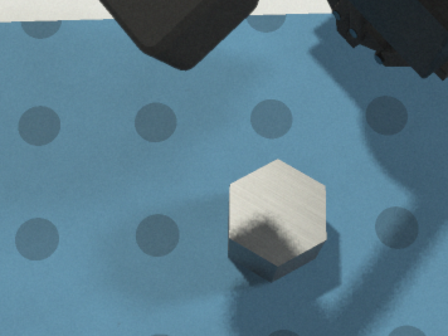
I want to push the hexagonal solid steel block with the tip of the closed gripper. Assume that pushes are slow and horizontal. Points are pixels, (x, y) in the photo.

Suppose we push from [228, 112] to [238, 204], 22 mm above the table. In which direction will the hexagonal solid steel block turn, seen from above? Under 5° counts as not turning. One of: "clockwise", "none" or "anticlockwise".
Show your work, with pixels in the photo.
In the photo, it goes mostly down.
The center of mass is at [274, 223].
The push's line passes left of the center of mass.
Pushing down, left of the center of mass, turns it counterclockwise.
Answer: anticlockwise
